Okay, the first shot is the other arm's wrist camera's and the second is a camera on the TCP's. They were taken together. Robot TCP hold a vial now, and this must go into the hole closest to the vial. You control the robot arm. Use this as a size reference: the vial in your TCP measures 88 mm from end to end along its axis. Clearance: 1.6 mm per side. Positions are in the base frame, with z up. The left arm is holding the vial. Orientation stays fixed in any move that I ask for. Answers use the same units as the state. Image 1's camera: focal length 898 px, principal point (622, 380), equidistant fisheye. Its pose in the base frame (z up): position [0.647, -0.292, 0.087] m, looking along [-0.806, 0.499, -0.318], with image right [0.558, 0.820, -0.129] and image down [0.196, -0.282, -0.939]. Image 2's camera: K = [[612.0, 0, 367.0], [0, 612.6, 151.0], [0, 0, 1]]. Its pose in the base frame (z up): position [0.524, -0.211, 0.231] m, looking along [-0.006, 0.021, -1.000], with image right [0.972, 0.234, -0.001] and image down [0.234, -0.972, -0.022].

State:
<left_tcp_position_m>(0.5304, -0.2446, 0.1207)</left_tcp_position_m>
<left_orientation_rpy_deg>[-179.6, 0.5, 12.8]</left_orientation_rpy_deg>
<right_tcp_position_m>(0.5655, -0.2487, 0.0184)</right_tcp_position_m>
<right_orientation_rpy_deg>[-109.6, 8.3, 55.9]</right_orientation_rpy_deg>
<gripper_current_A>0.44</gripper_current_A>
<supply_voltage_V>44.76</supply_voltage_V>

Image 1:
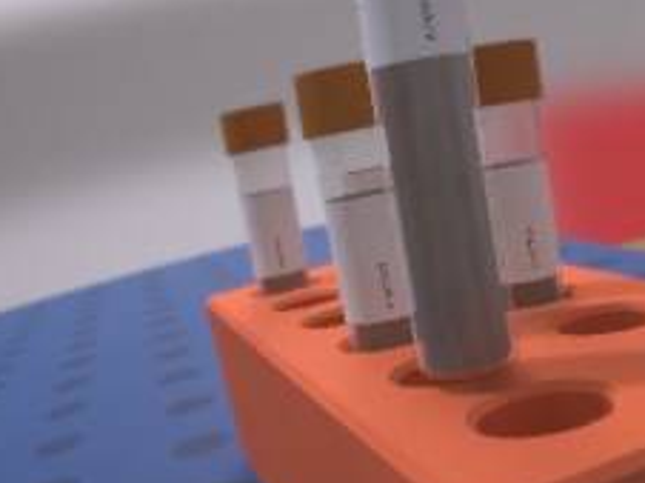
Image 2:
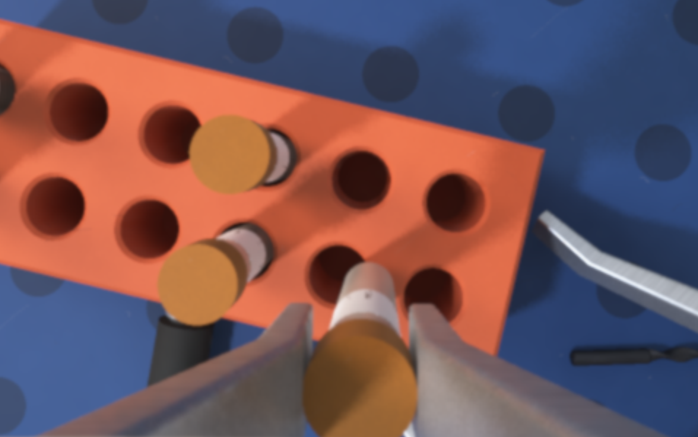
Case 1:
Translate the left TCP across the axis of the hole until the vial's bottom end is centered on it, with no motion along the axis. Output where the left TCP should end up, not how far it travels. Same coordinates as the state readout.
(0.5210, -0.2438, 0.1207)
